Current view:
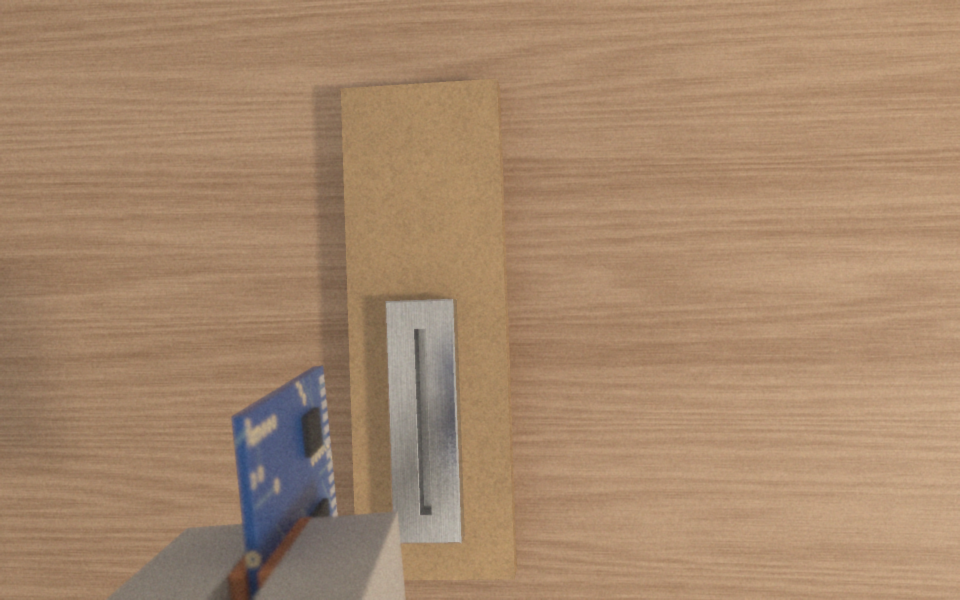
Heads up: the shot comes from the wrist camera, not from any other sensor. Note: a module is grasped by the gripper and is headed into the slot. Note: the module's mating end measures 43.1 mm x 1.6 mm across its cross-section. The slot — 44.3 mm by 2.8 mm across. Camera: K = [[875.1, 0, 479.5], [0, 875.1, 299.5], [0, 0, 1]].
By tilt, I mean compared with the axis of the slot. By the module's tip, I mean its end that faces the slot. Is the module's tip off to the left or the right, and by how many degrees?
The left, 5°

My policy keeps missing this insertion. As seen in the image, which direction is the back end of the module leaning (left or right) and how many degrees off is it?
Right, 5 degrees

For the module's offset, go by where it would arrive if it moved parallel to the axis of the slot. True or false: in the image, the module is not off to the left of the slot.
False

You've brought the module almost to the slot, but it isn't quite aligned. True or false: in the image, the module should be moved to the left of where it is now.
False

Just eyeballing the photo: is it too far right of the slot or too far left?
It's too far left.

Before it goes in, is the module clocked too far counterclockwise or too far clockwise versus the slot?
counterclockwise

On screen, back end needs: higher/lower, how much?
Higher, 4°

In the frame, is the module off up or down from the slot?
down
